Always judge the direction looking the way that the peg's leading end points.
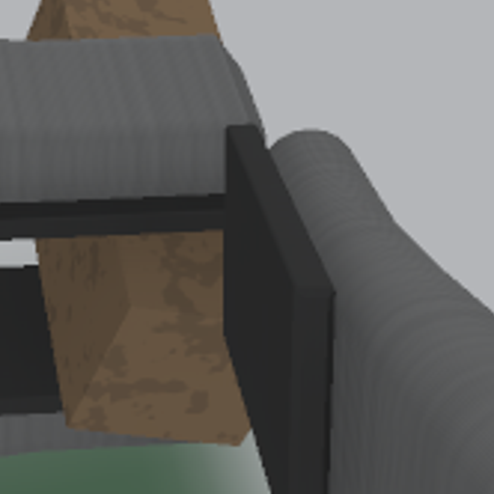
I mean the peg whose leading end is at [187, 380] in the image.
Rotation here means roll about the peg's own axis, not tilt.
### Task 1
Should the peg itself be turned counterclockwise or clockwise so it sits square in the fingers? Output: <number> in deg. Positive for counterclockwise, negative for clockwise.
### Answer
-14
